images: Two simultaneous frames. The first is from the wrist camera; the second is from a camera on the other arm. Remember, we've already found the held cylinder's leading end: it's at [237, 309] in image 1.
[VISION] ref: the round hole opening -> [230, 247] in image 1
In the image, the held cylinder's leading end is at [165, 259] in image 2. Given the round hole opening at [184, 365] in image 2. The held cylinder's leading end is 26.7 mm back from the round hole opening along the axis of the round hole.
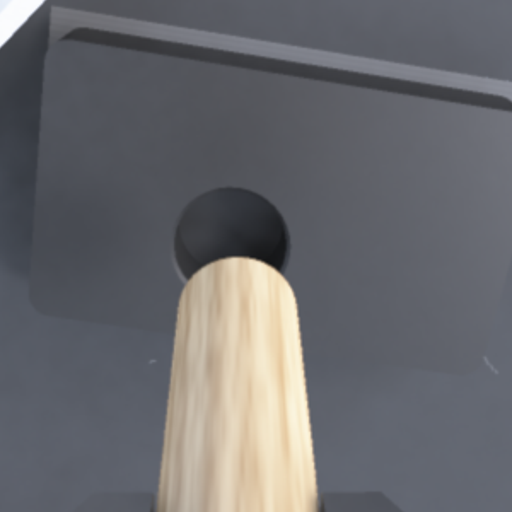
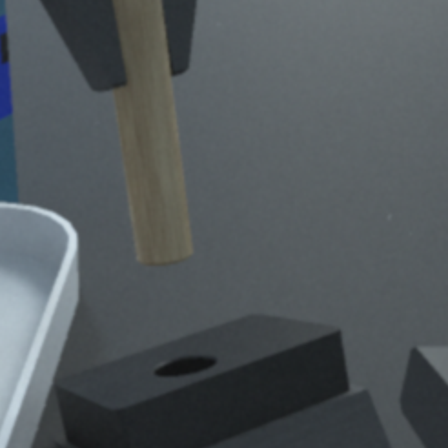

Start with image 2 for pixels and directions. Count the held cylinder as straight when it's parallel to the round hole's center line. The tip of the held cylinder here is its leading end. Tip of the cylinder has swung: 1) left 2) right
1

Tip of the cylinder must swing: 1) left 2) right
2

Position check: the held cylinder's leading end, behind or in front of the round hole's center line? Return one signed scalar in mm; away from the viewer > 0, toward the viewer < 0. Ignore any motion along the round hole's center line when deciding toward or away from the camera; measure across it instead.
0.9

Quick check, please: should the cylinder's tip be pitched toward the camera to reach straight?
Yes

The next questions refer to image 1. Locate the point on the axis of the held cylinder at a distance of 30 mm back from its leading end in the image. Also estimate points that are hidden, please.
[237, 449]

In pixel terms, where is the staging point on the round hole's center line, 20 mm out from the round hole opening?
[229, 294]

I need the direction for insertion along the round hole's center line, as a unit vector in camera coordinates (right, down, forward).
[0.00, -0.45, 0.89]

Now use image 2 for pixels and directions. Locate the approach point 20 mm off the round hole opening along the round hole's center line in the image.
[168, 287]

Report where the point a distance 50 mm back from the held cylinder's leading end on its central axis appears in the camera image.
[136, 45]

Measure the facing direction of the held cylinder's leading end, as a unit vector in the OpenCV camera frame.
[0.17, 0.95, 0.28]

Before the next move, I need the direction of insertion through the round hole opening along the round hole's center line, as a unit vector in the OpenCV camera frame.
[0.22, 0.96, 0.19]

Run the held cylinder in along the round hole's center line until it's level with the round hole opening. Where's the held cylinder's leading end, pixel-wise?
[186, 364]

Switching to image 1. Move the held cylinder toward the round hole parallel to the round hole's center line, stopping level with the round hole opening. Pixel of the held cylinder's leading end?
[237, 244]

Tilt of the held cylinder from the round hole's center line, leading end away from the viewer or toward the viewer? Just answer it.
toward

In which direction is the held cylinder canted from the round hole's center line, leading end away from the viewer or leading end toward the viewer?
toward

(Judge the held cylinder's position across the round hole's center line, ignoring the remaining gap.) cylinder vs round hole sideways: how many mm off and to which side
0.9 mm, right

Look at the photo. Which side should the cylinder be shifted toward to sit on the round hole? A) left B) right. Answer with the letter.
A
